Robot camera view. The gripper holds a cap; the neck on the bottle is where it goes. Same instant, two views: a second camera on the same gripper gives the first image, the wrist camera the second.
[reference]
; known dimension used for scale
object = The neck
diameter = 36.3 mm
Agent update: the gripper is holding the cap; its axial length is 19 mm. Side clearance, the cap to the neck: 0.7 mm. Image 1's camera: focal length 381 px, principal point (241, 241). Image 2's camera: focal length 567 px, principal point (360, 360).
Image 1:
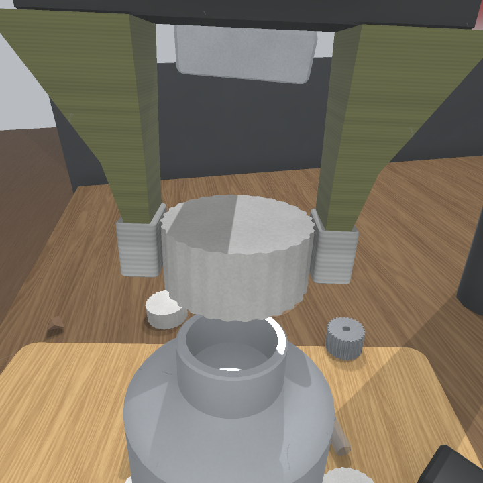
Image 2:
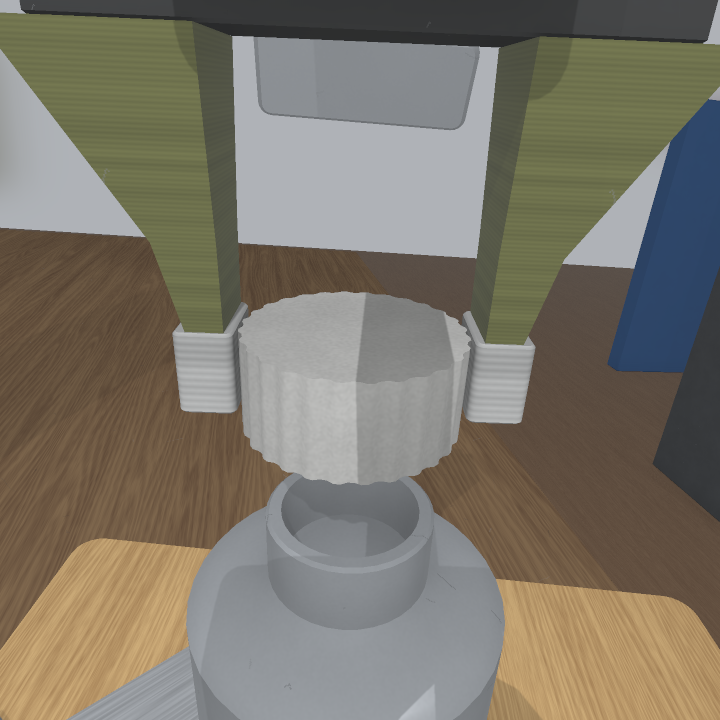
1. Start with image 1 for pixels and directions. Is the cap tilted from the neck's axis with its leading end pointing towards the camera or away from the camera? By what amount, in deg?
0°

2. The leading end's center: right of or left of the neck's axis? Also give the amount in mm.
Right, 0.5 mm
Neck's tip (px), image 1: (232, 336)
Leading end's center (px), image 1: (236, 277)
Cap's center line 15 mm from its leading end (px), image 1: (237, 232)
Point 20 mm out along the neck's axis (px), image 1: (234, 284)
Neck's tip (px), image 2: (350, 506)
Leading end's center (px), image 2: (351, 417)
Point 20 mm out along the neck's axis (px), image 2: (353, 427)
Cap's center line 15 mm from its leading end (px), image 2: (354, 349)
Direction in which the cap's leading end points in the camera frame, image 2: [-0.05, 0.90, 0.43]
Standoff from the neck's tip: 22.4 mm
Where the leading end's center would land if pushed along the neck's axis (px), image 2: (347, 506)
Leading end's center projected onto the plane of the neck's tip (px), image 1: (233, 336)
